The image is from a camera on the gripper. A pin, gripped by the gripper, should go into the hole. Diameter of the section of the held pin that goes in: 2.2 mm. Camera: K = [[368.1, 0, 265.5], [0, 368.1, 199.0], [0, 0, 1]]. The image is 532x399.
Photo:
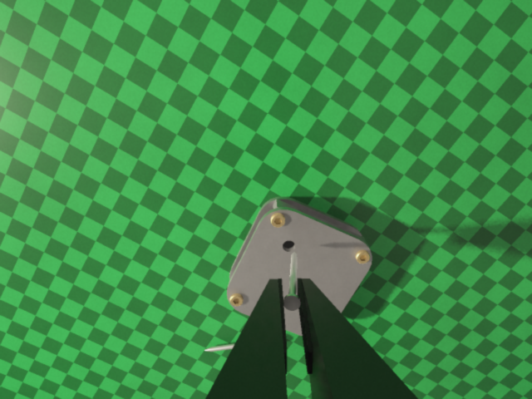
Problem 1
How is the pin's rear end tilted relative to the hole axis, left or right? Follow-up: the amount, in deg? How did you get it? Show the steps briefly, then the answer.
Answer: Leading end at [294, 252]
30 mm back along its center line: [292, 294]
If it were straight, that would be at [302, 301]
The difference has a component of 8.7 px left
At about 3.44 px/mm, that's 8.7 / 3.44 = 2.5 mm
Its rear end leans asin(2.5 / 30) = 5° that way, so its leading end points right
Answer: Left, 5 degrees
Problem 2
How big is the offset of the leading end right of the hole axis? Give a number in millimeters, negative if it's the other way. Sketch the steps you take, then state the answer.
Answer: Leading end at [294, 252], hole at [288, 246]
Gap along the axis ≈ 6.0 mm
Pushed straight in, it lands at [293, 244]
Its miss has a component of 4.7 px right
Scale that way ≈ 2.61 px/mm
Offset = 4.7 / 2.61 = 1.8 mm
Answer: 1.8
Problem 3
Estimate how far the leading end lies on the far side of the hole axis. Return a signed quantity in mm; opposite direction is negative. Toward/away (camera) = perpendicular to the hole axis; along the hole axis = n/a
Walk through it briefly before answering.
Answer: Leading end at [294, 252], hole at [288, 246]
Gap along the axis ≈ 6.0 mm
Pushed straight in, it lands at [293, 244]
Its miss has a component of 0.9 px closer to the camera
Scale that way ≈ 2.33 px/mm
Offset = 0.9 / 2.33 = 0.4 mm
Answer: -0.4
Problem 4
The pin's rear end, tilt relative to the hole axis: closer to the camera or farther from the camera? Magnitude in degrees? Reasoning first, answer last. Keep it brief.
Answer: If it were straight, the pin would be seen about 29° from end-on
It's seen about 24° from end-on
Its rear end leans 29 - 24 = 5° closer to the camera, so its leading end points farther from the camera
Answer: Closer, 5 degrees
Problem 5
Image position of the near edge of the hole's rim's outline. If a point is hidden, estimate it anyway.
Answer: [288, 240]
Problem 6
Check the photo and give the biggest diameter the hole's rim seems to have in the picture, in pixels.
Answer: 13 px
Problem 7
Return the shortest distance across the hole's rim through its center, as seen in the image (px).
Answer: 11 px
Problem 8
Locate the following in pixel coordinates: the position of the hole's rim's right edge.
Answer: [295, 245]
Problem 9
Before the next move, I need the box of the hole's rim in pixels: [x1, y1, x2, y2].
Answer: [282, 240, 295, 251]
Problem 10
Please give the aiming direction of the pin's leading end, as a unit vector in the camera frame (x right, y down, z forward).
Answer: [0.10, -0.28, 0.96]
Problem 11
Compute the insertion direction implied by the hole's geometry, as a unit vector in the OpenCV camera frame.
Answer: [0.00, -0.35, 0.94]
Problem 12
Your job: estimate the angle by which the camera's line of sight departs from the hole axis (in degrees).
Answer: 28 degrees
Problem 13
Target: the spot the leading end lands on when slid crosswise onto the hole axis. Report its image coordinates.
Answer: [289, 253]
